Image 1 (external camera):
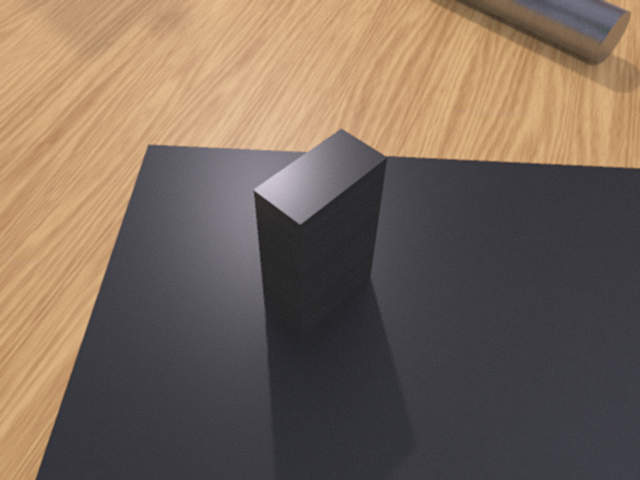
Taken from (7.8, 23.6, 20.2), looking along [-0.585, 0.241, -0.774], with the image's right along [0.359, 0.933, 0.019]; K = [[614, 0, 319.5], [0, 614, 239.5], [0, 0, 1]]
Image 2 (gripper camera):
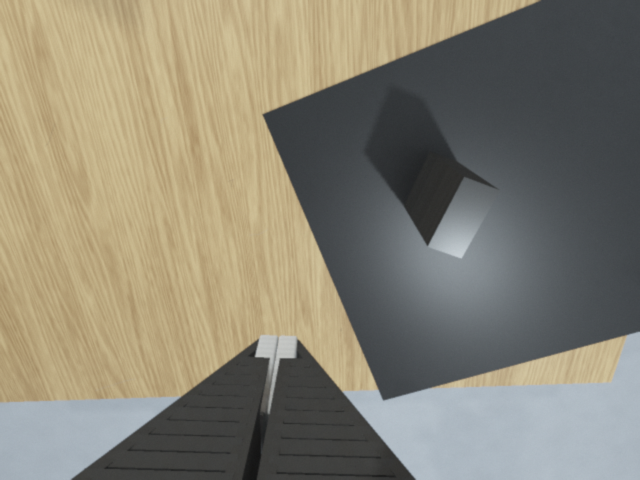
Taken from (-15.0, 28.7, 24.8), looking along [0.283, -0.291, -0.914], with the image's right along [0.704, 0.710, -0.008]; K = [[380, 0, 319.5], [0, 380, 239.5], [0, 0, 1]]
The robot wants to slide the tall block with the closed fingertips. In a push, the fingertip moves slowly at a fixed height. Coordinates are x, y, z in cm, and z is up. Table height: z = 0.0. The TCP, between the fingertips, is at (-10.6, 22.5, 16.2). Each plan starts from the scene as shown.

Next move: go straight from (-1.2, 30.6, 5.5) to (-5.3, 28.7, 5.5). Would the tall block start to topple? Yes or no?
Yes

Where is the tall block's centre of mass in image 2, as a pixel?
(444, 199)

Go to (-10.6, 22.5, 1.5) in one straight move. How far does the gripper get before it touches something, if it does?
All the way
